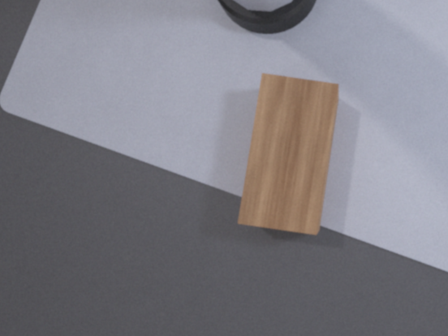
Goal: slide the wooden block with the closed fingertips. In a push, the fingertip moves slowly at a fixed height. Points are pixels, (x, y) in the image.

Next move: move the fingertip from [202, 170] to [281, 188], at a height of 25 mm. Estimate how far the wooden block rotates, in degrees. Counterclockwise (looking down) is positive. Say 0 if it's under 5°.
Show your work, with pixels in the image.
In the image, it goes mostly right.
The center of mass is at [292, 155].
The push's line passes below the center of mass.
Pushing right, below the center of mass, turns it counterclockwise.
Answer: 27
